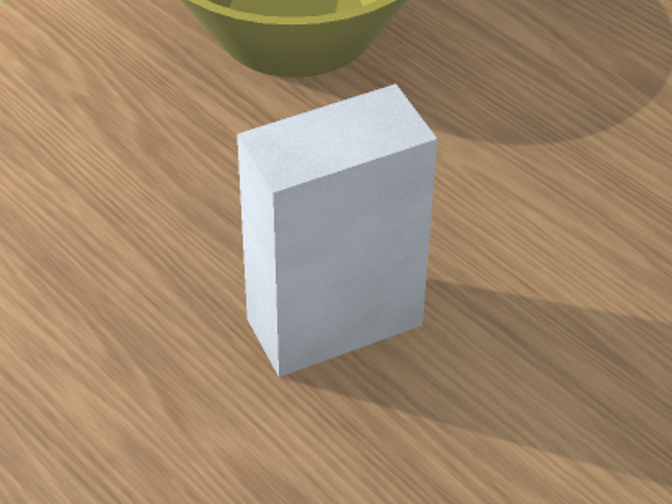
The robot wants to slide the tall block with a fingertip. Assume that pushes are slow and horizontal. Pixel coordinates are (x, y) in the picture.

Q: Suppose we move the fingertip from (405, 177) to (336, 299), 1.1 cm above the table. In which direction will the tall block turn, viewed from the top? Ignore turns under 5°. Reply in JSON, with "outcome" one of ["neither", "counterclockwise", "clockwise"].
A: {"outcome": "clockwise"}
